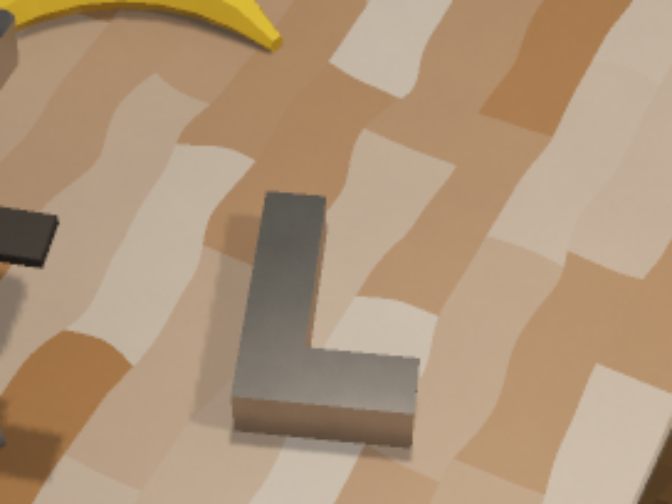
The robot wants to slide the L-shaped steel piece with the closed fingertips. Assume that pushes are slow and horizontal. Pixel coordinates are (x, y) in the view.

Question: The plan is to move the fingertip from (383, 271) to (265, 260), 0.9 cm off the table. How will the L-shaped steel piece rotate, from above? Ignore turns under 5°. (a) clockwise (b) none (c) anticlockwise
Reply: c
